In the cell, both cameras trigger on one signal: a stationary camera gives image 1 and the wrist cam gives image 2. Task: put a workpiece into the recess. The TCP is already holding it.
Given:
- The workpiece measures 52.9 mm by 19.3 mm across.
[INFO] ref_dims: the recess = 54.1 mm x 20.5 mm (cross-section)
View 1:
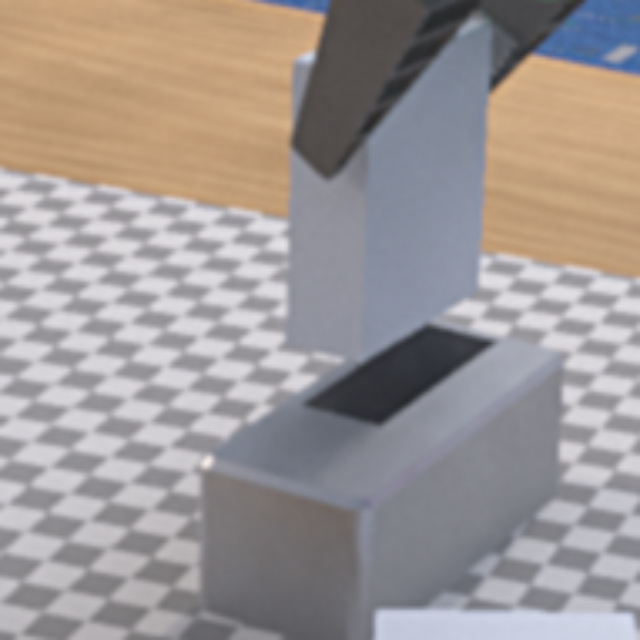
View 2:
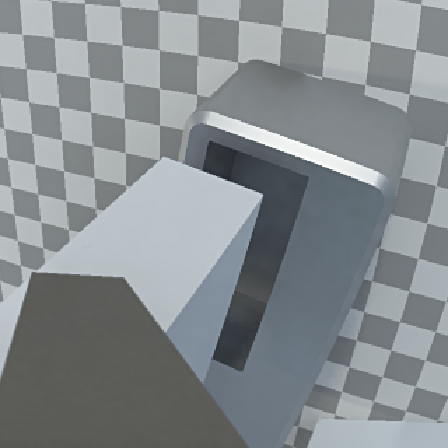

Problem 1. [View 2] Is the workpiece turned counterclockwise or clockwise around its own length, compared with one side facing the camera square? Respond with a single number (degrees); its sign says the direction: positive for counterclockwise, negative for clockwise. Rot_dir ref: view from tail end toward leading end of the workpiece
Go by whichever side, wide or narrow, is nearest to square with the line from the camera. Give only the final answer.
17
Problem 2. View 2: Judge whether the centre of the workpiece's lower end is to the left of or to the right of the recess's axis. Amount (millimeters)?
left, 5.2 mm
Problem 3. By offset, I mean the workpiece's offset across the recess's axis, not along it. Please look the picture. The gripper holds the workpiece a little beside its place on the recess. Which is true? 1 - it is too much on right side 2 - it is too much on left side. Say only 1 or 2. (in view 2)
2
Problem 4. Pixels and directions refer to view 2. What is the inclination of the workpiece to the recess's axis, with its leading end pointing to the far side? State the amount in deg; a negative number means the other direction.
2
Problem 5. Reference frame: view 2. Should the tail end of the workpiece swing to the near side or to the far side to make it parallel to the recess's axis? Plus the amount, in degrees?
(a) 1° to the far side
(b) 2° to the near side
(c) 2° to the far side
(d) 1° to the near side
c
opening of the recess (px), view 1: (402, 372)
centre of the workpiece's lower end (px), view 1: (384, 319)
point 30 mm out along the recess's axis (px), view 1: (405, 250)
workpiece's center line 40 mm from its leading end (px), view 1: (391, 152)
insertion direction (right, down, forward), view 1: [-0.07, 0.92, 0.38]
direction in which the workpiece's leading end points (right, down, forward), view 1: [-0.08, 0.94, 0.34]
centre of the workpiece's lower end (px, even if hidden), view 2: (185, 287)
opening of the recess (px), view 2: (228, 268)
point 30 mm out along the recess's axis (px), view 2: (170, 357)
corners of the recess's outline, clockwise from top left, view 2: (208, 140), (309, 177), (242, 372), (164, 337)
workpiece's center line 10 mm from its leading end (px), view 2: (164, 315)
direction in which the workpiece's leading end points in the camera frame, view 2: [0.53, -0.46, 0.71]
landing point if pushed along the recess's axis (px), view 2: (206, 257)
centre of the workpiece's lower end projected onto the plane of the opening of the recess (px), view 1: (383, 366)
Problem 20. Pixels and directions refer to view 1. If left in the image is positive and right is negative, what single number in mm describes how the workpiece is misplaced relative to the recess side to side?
+4.3 mm
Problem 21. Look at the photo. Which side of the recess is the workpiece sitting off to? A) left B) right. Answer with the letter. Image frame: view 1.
A
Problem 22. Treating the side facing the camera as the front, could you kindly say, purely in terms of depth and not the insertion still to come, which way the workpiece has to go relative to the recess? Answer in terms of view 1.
Toward the front
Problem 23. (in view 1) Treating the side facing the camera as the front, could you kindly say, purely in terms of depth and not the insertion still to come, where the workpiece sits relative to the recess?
Behind it
